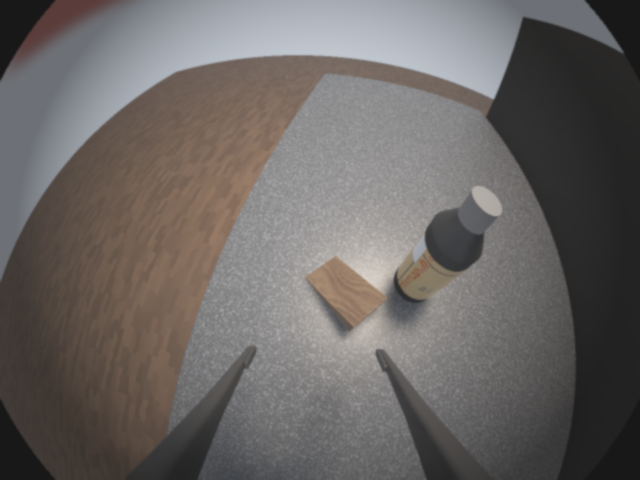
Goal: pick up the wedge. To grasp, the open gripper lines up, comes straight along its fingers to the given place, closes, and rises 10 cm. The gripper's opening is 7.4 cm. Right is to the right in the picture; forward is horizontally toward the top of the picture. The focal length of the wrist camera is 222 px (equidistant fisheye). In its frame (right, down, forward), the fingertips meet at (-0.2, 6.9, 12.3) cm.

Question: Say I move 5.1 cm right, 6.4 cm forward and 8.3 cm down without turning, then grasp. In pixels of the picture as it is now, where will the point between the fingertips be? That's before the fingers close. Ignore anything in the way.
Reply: (363, 295)

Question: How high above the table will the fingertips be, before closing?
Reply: 1.7 cm

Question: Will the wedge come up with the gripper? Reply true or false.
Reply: false

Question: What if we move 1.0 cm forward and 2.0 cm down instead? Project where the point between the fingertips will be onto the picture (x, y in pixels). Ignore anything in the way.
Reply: (315, 340)

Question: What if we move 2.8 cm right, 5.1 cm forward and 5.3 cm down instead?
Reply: (346, 298)

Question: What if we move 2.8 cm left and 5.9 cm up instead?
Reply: (240, 341)

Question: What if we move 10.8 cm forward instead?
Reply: (316, 211)

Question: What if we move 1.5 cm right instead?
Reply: (341, 352)

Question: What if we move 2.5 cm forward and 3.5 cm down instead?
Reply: (316, 323)

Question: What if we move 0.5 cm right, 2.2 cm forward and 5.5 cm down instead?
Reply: (321, 331)

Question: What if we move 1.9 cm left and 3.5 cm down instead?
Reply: (290, 354)
